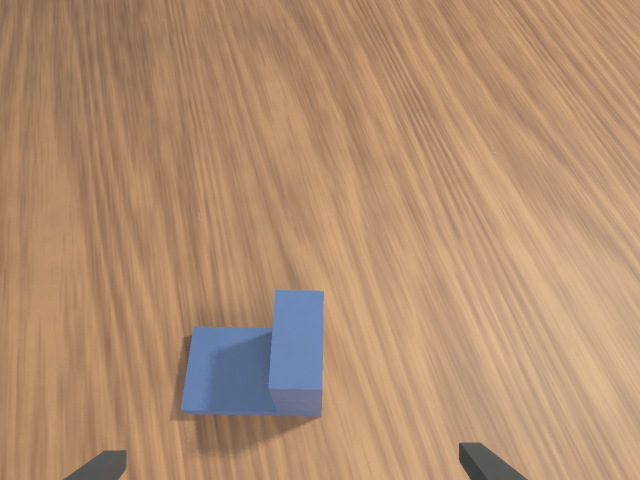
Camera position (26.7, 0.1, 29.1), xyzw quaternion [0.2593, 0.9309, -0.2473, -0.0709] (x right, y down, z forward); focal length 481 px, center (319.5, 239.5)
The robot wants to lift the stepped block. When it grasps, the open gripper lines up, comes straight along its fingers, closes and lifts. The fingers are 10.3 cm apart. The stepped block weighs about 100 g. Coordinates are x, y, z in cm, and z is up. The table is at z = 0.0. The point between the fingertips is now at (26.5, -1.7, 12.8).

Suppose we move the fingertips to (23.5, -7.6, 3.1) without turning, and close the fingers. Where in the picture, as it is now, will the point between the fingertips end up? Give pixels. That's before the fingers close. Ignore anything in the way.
(295, 344)

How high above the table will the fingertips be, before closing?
3.1 cm

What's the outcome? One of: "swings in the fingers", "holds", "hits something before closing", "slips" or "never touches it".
holds

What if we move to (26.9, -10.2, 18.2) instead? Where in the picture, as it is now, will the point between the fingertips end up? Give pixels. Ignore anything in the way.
(125, 165)

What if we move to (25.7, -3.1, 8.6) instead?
(298, 423)

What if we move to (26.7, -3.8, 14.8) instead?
(250, 384)

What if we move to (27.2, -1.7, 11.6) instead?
(277, 470)

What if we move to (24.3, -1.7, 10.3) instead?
(348, 428)

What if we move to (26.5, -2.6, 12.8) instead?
(280, 429)

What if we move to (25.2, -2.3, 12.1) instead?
(319, 419)
